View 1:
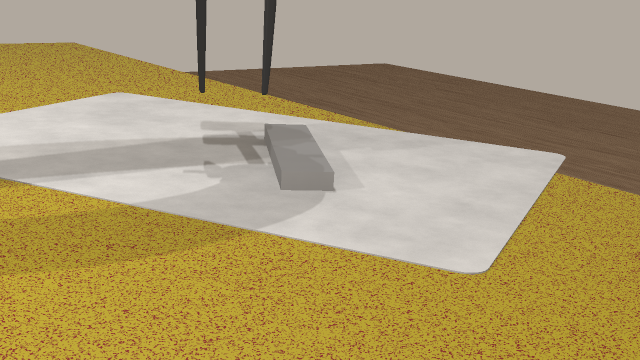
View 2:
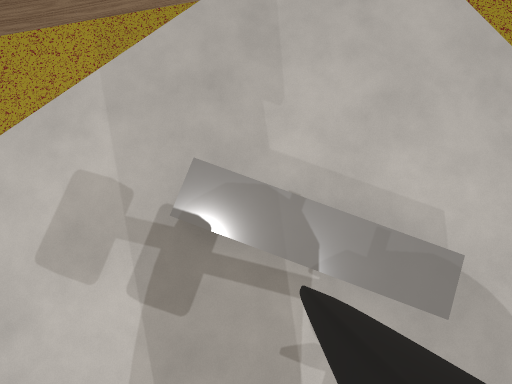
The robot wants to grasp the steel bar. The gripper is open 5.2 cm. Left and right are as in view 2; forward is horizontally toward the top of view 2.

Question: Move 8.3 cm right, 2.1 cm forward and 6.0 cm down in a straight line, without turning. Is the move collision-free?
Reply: No
